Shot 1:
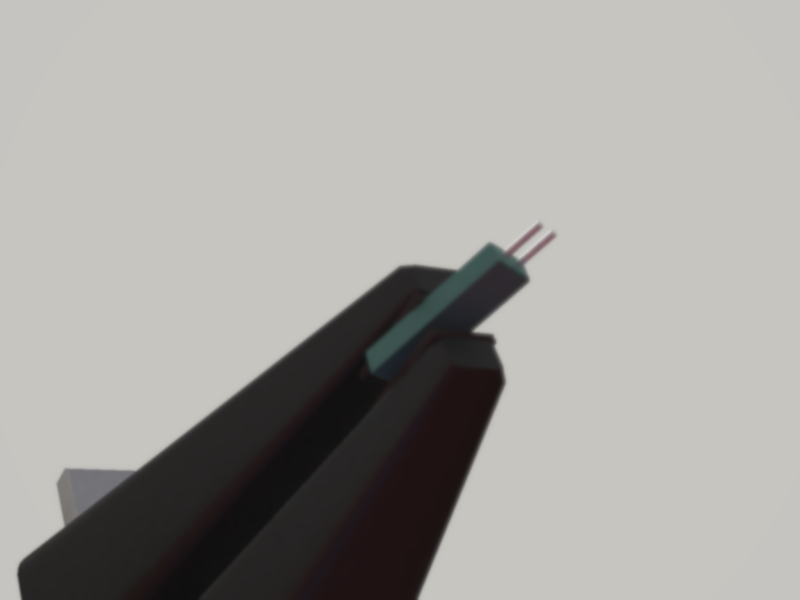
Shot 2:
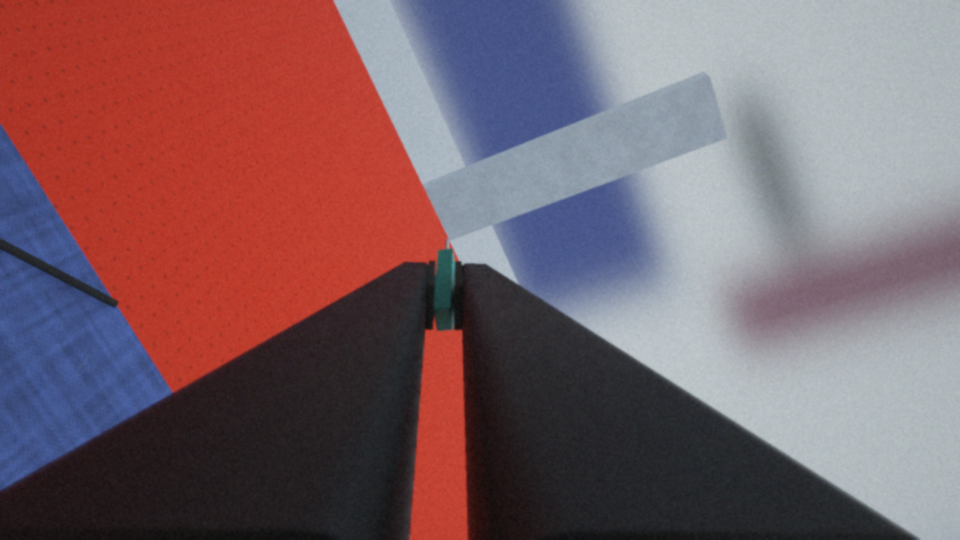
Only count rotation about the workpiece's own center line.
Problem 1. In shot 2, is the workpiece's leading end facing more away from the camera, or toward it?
away

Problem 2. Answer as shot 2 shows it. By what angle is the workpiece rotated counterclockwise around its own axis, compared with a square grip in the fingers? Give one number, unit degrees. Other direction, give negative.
+8

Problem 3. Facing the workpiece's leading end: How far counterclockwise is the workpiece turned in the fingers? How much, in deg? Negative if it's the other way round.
-8

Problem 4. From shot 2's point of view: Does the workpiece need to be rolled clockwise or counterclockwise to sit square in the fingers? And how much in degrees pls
8° clockwise
